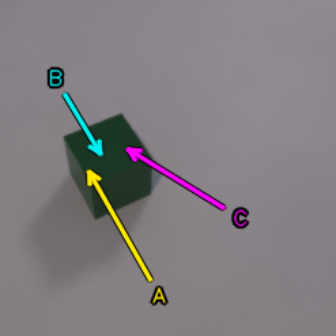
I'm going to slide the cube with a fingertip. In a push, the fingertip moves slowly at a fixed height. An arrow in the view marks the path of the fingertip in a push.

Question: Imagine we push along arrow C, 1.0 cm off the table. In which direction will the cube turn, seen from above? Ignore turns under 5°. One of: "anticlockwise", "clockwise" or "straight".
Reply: anticlockwise
